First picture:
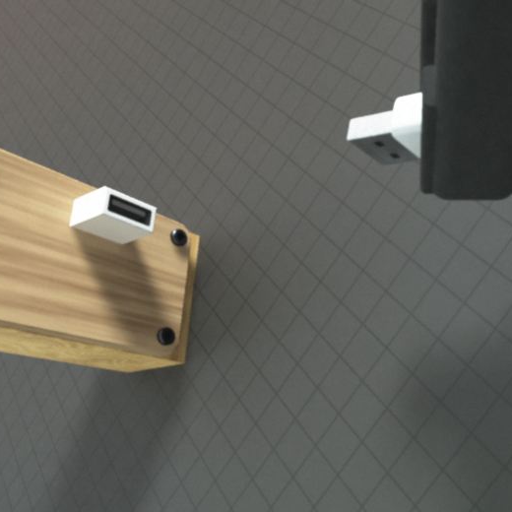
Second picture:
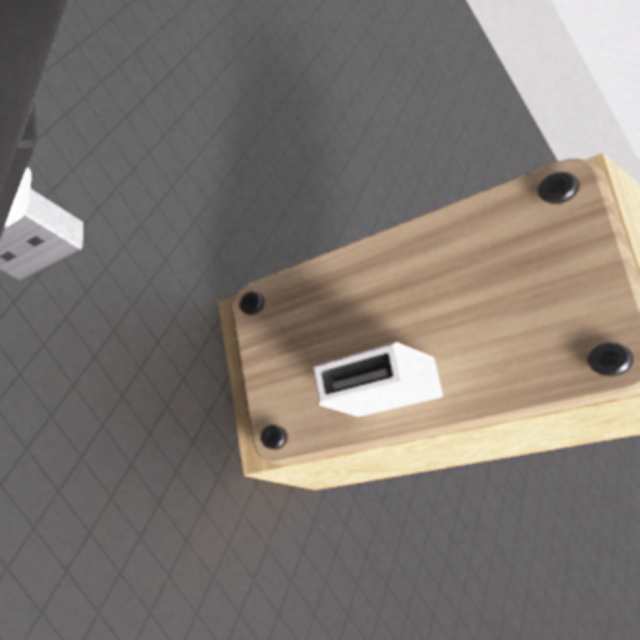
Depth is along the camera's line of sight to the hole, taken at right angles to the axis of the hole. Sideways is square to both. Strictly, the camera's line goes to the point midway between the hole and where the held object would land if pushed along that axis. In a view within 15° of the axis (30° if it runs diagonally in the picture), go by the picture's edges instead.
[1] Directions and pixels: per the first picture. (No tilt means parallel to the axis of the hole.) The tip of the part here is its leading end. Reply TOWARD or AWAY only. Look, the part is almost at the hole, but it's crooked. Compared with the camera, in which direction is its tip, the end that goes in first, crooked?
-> AWAY

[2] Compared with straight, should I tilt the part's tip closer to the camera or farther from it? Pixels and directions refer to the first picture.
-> Closer to the camera.

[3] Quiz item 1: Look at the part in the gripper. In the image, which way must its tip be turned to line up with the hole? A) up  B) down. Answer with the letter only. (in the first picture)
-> B

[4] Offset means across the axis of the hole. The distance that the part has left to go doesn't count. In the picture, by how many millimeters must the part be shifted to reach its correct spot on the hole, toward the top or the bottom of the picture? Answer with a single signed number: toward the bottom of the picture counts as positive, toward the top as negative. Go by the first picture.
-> -4.8 mm

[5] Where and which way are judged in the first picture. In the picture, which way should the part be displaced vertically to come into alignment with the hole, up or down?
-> Up
